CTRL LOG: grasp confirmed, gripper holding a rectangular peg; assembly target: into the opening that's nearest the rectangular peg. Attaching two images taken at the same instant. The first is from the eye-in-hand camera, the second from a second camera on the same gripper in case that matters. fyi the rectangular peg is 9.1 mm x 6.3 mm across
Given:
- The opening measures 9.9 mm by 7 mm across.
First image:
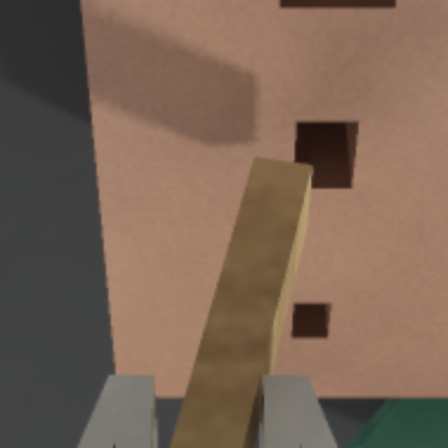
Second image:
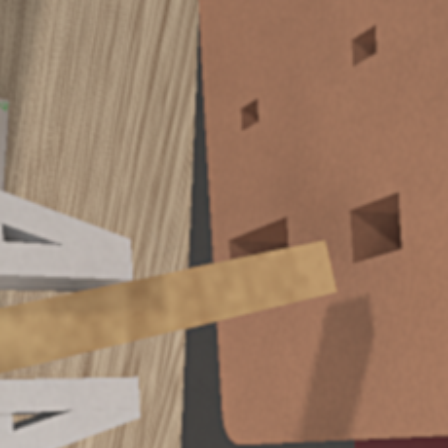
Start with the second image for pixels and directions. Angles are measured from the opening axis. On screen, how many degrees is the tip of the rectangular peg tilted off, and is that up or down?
11°, up
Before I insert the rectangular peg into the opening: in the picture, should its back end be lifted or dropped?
Lifted
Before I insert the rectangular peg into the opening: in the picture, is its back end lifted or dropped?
Dropped
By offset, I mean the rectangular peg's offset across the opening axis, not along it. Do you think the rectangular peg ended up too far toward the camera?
No
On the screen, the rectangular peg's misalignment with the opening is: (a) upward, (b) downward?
(b) downward
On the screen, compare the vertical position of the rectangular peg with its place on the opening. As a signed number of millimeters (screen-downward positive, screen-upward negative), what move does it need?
-6 mm
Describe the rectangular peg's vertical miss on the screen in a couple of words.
Too far down
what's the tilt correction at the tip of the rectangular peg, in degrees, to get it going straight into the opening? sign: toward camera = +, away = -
+4°
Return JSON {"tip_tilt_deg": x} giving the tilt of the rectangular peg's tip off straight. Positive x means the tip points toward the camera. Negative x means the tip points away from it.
{"tip_tilt_deg": -4}
